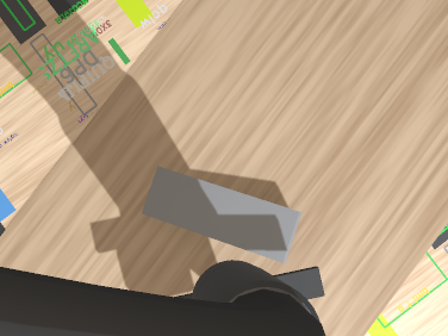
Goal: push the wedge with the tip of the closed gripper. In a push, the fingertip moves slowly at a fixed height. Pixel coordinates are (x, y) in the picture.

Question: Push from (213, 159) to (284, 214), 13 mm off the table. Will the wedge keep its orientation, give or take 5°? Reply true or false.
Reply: false
